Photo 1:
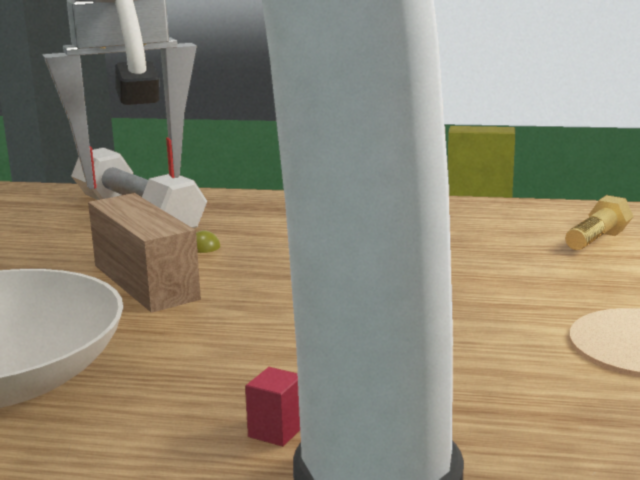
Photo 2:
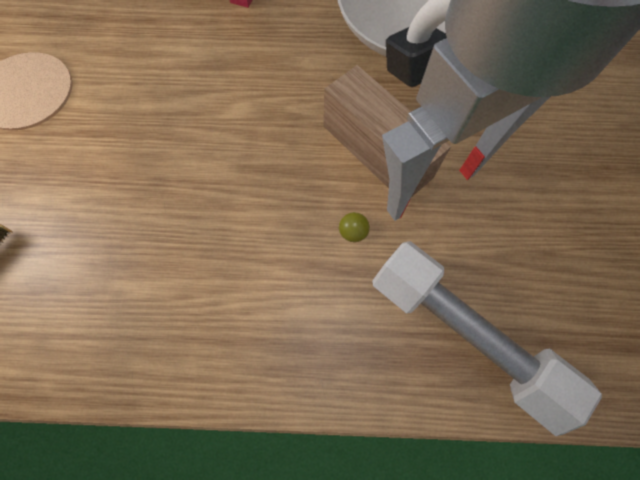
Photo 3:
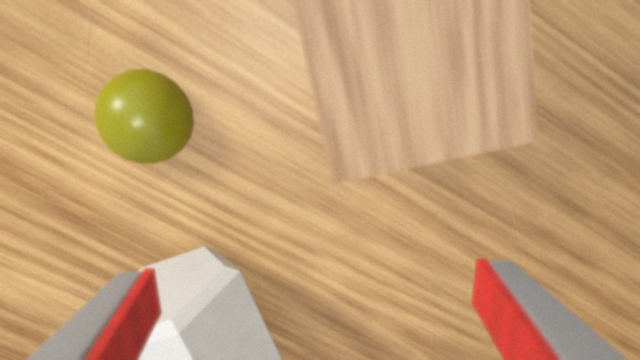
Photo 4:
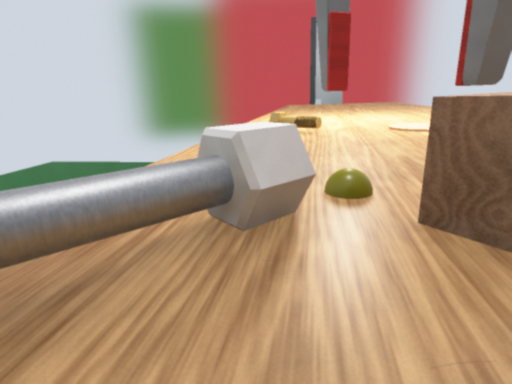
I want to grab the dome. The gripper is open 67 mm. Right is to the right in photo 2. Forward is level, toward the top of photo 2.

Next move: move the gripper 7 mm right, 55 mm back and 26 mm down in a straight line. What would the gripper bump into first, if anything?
The dumbbell
